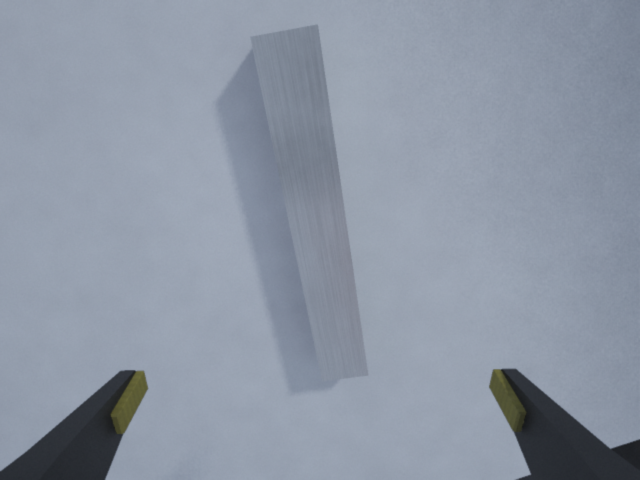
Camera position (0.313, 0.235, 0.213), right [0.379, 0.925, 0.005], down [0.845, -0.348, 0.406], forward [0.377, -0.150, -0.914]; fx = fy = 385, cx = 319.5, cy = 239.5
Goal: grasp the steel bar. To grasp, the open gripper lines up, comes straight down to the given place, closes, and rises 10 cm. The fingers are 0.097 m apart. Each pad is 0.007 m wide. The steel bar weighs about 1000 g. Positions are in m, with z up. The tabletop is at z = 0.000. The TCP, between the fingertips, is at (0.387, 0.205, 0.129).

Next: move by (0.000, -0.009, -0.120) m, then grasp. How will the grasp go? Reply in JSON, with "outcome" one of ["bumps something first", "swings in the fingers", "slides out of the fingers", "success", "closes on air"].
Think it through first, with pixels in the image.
Open fingertips: (217, 228) and (387, 228)
Their height above the table: 0.009 m
Way in: clear.
The fingers overlap it by 0.013 m from their tips.
Width at the pads: 0.031 m
Once gripped, the pads press on it about 10° from head-on.
Weight: about 1000 g
Center of mass: (320, 230), 0.001 m horizontally from the middle of where it's gripped
The pads can hold that.
Answer: {"outcome": "success"}

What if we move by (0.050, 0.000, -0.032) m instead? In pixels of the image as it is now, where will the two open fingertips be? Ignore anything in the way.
(245, 407) and (484, 406)

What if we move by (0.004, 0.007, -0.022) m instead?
(199, 332) and (487, 331)

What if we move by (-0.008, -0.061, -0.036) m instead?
(37, 340) and (290, 339)

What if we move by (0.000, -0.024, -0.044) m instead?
(140, 315) and (385, 314)

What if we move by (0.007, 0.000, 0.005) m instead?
(153, 411) and (503, 410)

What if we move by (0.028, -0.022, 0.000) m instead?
(134, 461) and (438, 460)

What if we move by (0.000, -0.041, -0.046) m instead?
(105, 325) and (343, 324)
